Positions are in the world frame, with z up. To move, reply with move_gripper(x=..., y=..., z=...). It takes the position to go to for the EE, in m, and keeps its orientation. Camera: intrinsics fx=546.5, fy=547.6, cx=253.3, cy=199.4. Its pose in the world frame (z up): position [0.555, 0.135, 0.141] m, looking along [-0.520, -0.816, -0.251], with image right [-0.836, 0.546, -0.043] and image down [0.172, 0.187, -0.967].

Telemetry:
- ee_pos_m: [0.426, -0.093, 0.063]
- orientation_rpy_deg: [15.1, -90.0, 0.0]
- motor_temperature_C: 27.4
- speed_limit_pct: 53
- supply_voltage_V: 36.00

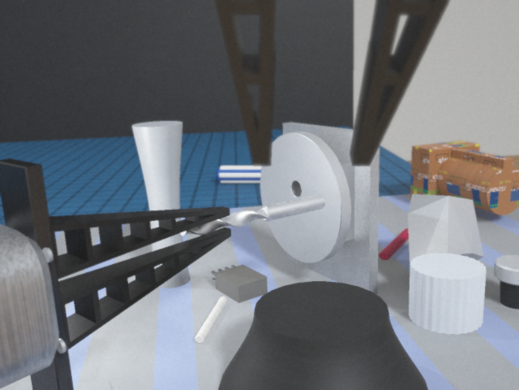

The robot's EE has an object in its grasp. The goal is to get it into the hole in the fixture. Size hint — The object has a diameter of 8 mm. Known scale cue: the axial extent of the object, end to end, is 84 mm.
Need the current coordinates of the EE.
[0.426, -0.093, 0.063]
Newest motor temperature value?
27.4 C
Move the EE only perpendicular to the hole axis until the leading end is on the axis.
move_gripper(x=0.426, y=-0.127, z=0.063)
